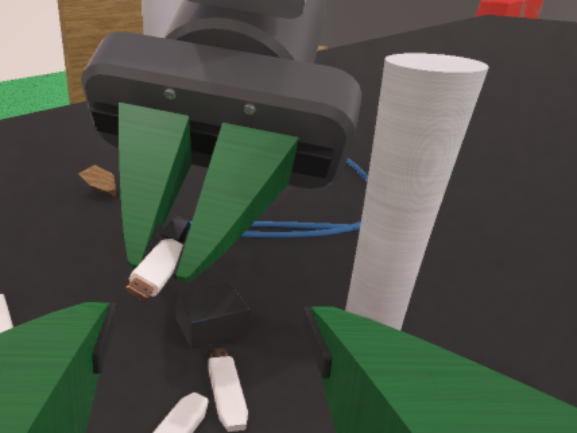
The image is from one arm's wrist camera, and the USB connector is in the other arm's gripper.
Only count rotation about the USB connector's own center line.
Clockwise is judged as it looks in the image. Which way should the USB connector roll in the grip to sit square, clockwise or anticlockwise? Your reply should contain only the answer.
anticlockwise
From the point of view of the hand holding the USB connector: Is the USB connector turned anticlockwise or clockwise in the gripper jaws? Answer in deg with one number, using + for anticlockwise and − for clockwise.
17.1
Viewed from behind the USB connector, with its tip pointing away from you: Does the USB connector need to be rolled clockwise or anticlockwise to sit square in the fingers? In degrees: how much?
17.1° clockwise
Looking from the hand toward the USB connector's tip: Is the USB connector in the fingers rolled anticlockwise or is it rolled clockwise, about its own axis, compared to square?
anticlockwise
